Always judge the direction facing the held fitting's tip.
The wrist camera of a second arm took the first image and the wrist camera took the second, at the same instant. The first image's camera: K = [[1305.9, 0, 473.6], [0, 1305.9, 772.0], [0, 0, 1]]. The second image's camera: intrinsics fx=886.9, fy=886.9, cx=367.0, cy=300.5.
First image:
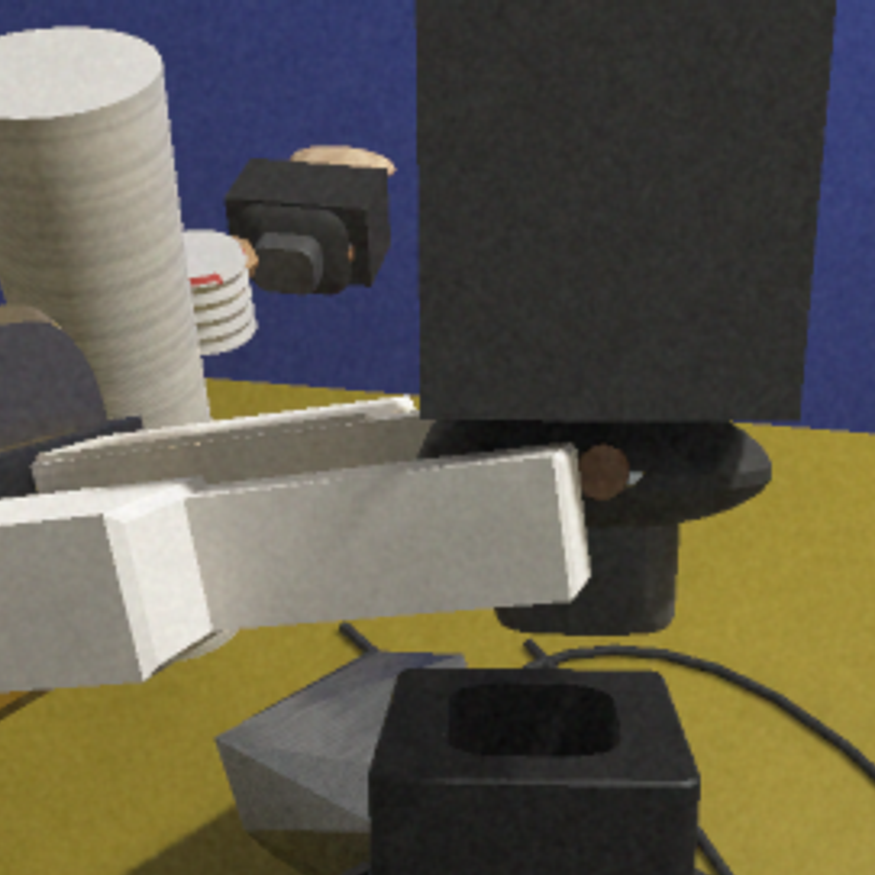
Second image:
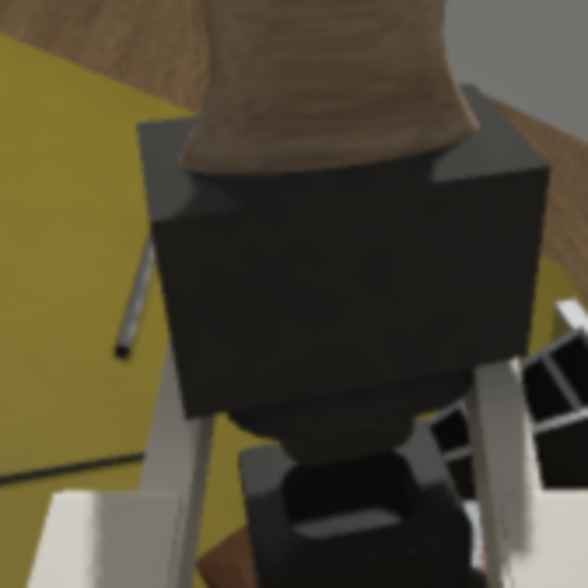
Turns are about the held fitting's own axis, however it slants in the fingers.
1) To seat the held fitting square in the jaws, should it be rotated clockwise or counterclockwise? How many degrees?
Counterclockwise, 14 degrees
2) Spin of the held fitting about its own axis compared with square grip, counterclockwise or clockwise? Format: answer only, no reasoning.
Clockwise
